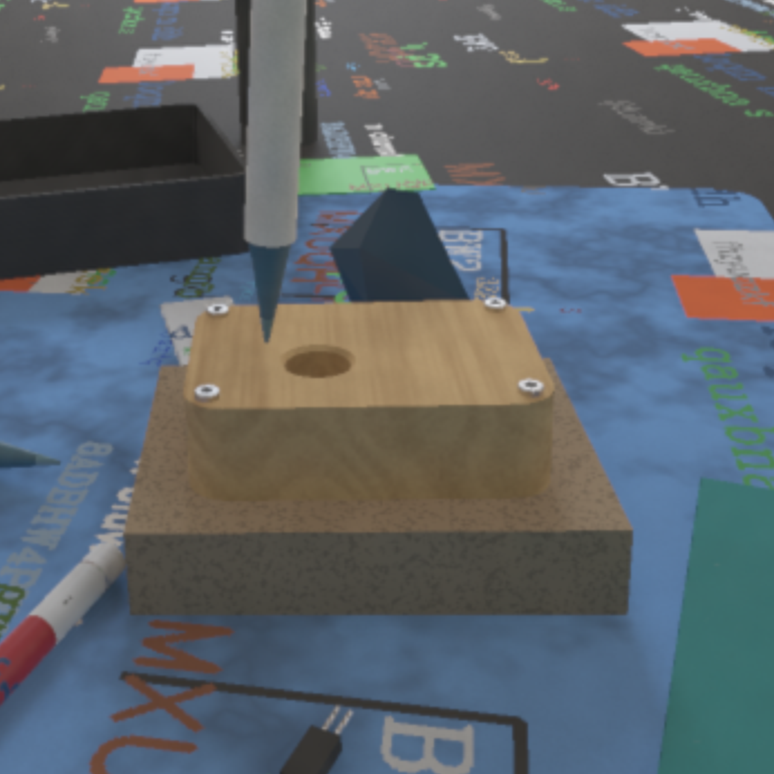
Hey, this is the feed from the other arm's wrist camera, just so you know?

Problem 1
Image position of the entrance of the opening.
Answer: (317, 360)
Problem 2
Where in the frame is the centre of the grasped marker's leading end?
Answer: (266, 342)
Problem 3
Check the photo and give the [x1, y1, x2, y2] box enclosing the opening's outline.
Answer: [284, 346, 350, 375]
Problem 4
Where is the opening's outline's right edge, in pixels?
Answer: (350, 359)
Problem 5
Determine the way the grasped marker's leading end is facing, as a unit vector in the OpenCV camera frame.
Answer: [-0.01, 0.94, 0.33]
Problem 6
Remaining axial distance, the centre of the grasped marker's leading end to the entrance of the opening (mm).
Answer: 7.1 mm
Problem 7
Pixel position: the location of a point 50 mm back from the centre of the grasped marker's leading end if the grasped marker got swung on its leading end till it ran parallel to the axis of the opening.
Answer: (258, 125)
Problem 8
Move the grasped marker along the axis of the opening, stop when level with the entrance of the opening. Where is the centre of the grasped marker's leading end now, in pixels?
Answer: (267, 371)
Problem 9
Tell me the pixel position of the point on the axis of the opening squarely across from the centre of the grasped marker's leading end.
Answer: (316, 332)
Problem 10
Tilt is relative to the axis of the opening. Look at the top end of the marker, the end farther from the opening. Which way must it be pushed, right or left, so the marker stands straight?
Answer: Left
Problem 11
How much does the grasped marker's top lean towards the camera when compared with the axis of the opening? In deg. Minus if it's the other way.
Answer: 1
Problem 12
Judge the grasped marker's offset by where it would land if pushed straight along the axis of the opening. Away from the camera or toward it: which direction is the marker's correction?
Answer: Away from the camera.
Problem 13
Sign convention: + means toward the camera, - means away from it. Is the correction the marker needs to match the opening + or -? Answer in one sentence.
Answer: The correction is -.
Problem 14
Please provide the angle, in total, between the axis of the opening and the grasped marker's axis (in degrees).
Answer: 4 degrees
